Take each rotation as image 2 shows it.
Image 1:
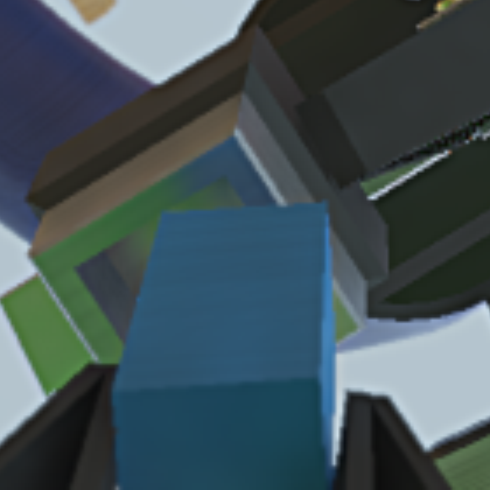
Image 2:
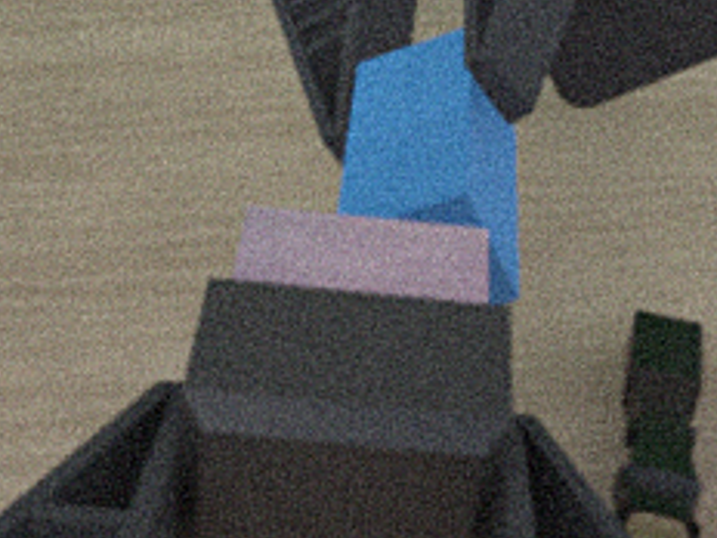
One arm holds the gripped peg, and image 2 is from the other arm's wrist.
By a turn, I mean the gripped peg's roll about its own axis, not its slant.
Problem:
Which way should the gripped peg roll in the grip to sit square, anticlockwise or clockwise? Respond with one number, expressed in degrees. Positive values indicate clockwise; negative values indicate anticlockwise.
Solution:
-11
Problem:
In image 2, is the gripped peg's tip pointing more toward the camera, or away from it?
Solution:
Toward
